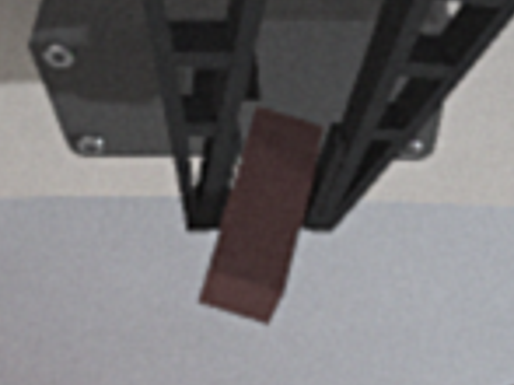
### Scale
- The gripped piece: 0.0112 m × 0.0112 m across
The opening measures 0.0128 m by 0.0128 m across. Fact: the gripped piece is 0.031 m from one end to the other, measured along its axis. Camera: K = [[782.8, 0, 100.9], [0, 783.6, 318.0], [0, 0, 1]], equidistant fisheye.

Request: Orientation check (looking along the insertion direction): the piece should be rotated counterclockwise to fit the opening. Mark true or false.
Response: True
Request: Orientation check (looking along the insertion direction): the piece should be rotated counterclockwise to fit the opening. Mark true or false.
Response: True
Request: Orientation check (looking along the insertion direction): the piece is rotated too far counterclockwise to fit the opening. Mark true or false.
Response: False
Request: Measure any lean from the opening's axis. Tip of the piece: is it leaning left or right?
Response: Right.
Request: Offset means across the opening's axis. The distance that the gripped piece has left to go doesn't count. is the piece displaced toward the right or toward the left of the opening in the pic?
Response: toward the right
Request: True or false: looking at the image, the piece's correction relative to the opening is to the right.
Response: False
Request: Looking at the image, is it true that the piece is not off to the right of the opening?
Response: No
